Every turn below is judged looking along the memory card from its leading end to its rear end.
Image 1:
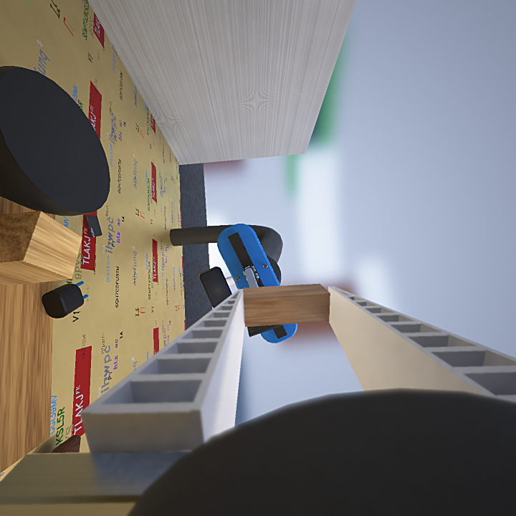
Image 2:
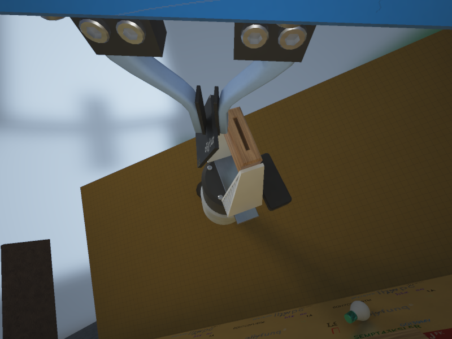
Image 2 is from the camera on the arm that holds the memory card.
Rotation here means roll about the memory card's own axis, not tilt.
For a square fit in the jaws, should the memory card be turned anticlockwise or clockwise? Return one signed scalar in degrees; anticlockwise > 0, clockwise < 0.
9
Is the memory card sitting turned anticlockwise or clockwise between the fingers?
Clockwise
